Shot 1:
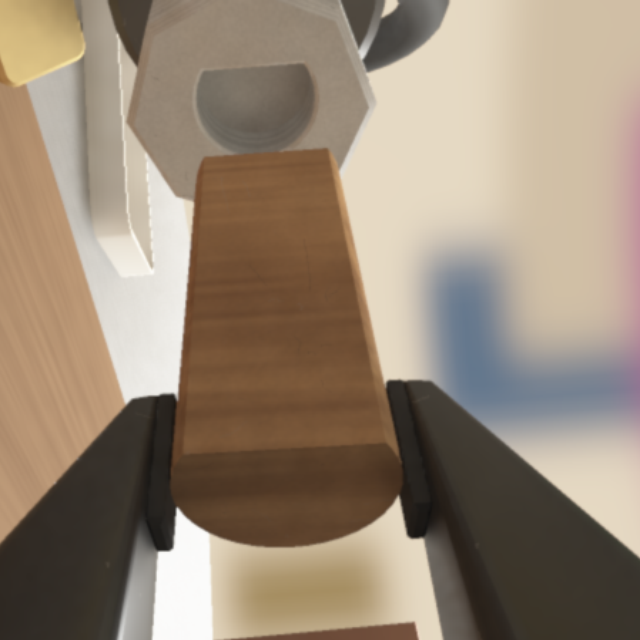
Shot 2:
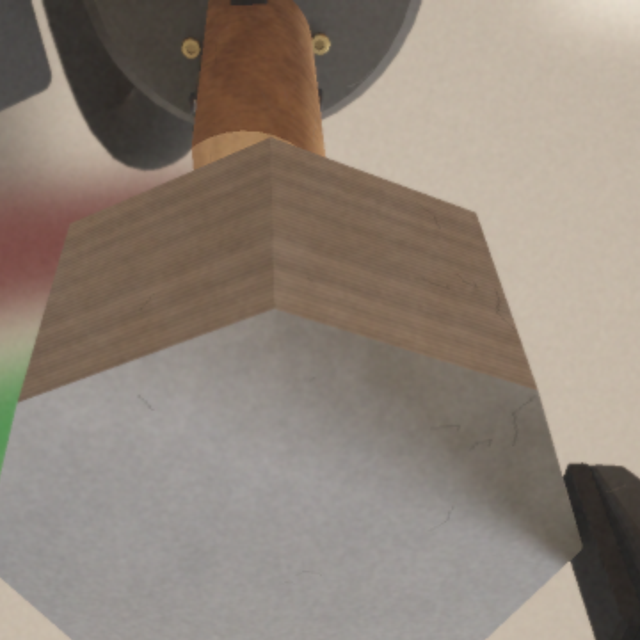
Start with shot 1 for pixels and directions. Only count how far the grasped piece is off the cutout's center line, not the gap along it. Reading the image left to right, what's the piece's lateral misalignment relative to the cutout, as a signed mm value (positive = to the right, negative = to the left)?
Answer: +1.3 mm

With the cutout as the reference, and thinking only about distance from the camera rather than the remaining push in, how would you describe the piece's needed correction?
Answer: Further from the camera
